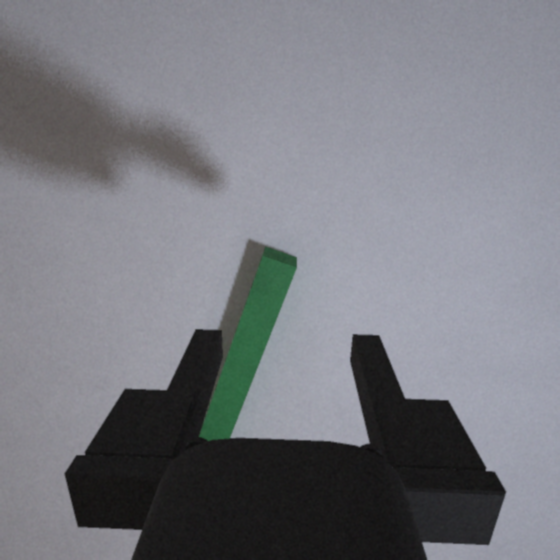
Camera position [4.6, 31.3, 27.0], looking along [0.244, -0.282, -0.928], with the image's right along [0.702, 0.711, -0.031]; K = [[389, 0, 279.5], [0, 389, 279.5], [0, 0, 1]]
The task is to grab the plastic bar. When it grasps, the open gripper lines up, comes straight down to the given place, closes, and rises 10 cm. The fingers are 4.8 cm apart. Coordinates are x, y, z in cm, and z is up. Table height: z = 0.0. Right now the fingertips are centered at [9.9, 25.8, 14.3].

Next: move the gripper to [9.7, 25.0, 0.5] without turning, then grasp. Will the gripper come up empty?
Yes.

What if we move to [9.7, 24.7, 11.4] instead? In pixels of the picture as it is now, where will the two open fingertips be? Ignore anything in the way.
[214, 320] and [320, 323]

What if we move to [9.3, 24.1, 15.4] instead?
[172, 374] and [305, 378]
